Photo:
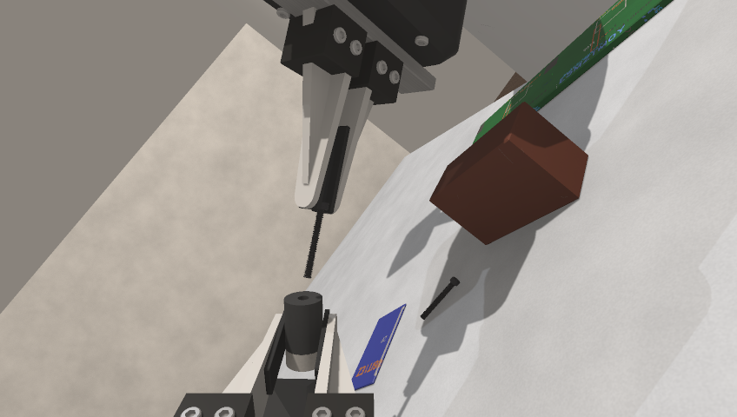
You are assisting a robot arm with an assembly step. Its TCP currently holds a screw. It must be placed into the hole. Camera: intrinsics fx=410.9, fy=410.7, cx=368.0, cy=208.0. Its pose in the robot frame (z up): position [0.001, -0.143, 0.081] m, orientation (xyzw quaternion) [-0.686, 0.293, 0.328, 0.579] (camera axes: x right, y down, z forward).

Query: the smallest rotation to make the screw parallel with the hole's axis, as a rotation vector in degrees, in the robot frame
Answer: [9, -11, -11]
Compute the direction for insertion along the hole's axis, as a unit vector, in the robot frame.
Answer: [-0.79, 0.00, -0.61]
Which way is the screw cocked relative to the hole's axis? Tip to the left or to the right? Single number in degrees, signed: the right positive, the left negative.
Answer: -13
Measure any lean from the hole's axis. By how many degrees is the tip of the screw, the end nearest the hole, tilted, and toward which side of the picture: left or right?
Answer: 13° to the left
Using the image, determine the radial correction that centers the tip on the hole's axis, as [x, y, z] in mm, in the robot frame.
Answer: [-1.1, 1.6, 1.4]
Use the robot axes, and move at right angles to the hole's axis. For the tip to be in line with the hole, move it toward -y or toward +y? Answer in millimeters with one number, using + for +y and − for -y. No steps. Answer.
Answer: 1.6
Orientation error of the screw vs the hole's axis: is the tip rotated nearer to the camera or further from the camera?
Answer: Nearer
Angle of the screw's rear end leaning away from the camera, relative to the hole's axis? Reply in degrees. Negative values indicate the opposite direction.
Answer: 13
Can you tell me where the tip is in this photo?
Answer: (307, 277)
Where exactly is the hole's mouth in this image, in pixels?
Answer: (303, 297)
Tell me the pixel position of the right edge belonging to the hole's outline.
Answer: (308, 297)
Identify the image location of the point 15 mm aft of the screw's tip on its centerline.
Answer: (315, 234)
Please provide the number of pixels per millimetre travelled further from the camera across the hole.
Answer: 1.1
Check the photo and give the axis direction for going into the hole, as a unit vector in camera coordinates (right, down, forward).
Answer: [0.00, 0.99, 0.16]
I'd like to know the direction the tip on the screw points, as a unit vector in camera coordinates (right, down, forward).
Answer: [-0.19, 0.98, -0.10]
